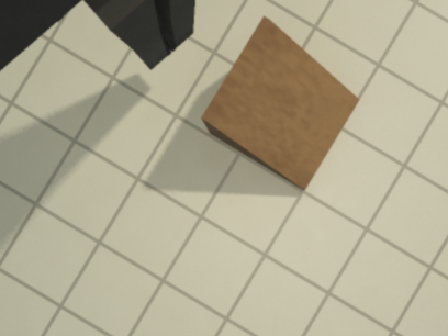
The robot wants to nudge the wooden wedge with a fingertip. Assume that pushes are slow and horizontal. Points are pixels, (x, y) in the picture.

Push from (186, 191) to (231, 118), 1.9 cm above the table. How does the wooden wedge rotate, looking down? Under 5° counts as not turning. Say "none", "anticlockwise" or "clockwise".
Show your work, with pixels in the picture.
In the picture, it goes mostly up.
The center of mass is at (271, 103). Projected to the push's height, it's at (272, 96).
The push's line passes left of the center of mass.
Pushing up, left of the center of mass, turns it clockwise.
Answer: clockwise
